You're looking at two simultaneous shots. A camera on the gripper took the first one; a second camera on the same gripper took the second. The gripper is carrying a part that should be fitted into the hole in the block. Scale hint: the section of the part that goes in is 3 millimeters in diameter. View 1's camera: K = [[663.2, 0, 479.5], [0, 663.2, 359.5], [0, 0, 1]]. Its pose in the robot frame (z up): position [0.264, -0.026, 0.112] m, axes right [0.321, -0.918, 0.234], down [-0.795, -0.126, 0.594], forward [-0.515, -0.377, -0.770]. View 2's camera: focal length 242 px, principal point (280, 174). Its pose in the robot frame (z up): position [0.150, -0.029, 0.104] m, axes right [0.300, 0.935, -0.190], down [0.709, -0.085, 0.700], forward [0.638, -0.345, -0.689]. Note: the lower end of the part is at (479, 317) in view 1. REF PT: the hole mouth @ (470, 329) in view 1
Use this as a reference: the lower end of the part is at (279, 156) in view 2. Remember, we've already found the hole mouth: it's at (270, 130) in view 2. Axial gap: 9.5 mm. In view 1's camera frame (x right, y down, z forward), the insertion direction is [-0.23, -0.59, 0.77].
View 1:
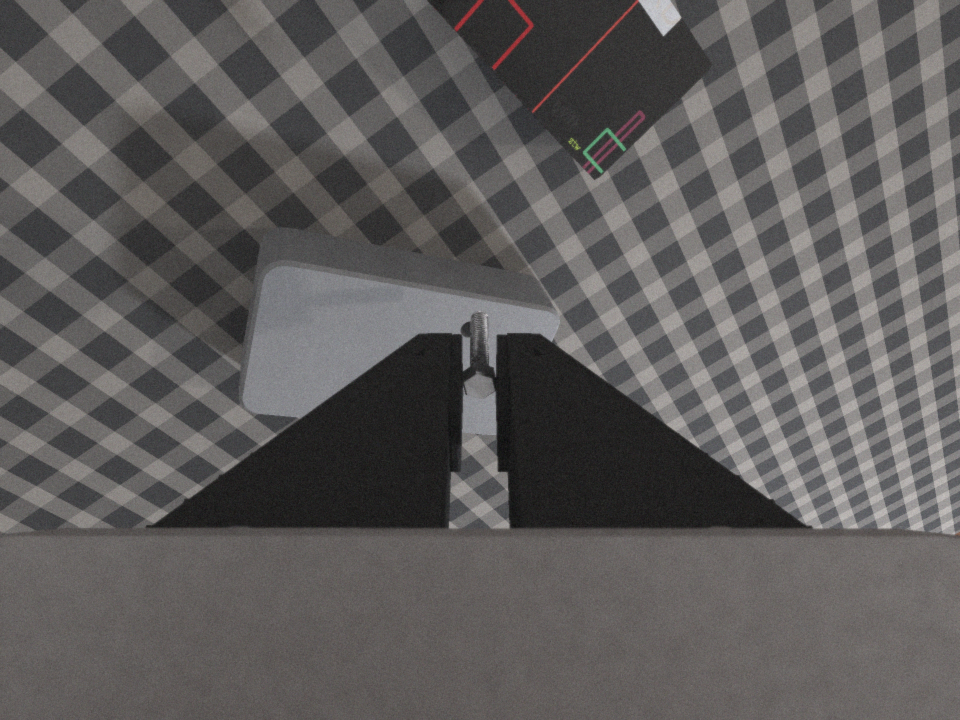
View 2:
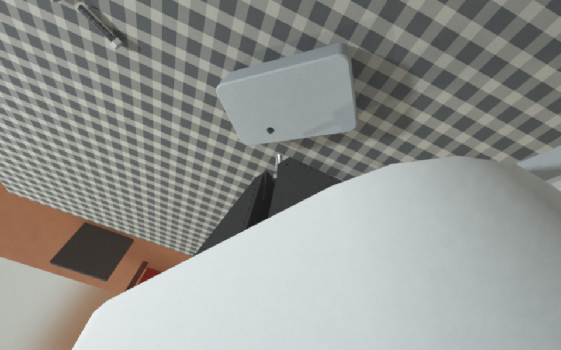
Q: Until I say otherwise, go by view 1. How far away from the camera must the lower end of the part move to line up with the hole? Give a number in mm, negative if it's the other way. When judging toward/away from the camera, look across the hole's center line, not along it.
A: 8.6

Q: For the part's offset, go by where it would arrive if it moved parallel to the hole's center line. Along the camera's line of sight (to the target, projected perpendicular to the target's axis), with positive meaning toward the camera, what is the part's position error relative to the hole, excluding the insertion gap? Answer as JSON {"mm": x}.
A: {"mm": 8.6}

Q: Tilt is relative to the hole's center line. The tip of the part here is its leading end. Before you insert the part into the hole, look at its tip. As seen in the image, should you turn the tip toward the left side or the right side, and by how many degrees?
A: The left side, 13 degrees

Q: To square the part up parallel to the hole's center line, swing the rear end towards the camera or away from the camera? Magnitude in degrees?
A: 4 degrees away

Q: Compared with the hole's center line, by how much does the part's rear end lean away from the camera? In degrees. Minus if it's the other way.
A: -4
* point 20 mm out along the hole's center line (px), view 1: (497, 398)
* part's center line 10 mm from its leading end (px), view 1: (479, 354)
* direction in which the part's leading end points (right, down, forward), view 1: [0.00, -0.61, 0.79]
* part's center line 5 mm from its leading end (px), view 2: (279, 163)
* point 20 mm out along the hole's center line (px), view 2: (259, 159)
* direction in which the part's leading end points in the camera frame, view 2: [0.00, -0.61, 0.79]
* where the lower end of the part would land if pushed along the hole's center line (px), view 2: (282, 143)
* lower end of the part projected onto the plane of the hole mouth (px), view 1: (466, 288)
